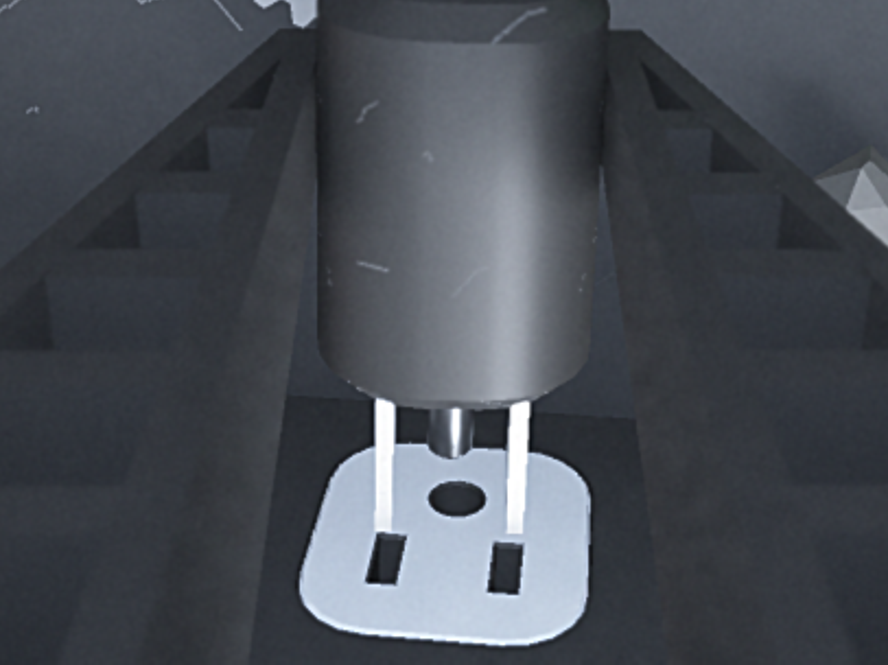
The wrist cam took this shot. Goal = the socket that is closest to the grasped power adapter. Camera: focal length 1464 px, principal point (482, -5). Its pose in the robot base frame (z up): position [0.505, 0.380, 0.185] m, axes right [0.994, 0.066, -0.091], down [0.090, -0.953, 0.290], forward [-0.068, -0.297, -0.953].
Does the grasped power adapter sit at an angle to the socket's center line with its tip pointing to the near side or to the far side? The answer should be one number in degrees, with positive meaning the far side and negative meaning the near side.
1
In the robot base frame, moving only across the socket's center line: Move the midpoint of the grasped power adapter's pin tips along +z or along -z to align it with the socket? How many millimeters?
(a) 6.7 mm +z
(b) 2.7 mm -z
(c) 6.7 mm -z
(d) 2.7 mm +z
c
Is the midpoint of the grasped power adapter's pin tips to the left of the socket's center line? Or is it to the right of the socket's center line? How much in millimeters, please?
Left, 0.3 mm
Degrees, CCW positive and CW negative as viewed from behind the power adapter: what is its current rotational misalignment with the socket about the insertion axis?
6°
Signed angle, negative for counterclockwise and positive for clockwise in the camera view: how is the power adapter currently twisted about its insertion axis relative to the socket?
-6°
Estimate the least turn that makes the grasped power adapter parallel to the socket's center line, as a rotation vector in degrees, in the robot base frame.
[-1, 0, 1]
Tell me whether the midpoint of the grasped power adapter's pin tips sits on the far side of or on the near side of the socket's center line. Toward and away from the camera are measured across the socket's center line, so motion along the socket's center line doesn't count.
Near side
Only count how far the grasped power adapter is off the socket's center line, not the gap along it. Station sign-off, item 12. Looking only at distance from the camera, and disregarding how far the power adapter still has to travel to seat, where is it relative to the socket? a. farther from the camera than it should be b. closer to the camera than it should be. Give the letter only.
b
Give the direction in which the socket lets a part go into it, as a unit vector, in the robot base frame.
[0.05, -1.00, 0.00]
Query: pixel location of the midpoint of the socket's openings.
(451, 532)
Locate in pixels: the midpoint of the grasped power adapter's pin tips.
(449, 482)
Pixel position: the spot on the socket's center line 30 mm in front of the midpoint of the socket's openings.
(455, 284)
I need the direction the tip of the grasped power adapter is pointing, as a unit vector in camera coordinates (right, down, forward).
[-0.03, 0.95, 0.30]
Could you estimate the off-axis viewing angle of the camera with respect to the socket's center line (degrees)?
53 degrees
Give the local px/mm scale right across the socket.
9.2
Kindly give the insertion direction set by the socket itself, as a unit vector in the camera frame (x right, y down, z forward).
[-0.02, 0.96, 0.29]
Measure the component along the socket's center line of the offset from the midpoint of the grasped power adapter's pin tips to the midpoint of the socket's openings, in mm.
11.0 mm
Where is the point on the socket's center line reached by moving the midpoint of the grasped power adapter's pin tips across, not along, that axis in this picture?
(452, 444)
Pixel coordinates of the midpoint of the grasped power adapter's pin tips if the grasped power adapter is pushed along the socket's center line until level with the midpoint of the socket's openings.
(448, 573)
